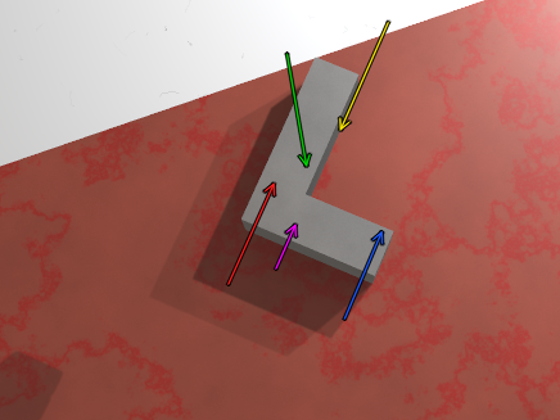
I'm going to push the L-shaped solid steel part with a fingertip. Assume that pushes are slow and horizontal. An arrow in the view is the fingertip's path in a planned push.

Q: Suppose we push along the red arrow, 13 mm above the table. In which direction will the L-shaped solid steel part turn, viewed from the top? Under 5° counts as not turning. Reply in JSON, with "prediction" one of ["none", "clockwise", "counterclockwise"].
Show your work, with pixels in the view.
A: The push goes from (228, 284) to (273, 184).
In the view, it goes mostly up.
The center of mass is at (314, 182).
The push's line passes left of the center of mass.
Pushing up, left of the center of mass, turns it clockwise.
Answer: {"prediction": "clockwise"}
